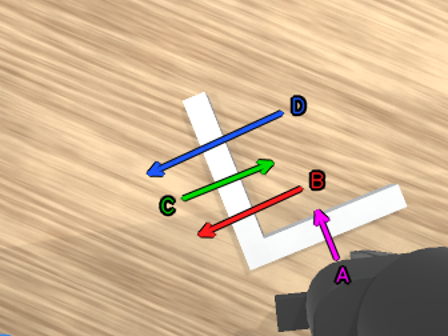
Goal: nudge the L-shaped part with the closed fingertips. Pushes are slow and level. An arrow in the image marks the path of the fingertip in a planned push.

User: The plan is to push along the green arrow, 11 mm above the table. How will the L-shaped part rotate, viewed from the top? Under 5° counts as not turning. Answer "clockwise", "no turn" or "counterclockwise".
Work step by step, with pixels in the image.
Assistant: The push goes from (184, 198) to (271, 163).
In the image, it goes mostly right.
The center of mass is at (275, 198).
The push's line passes above the center of mass.
Pushing right, above the center of mass, turns it clockwise.
Answer: clockwise
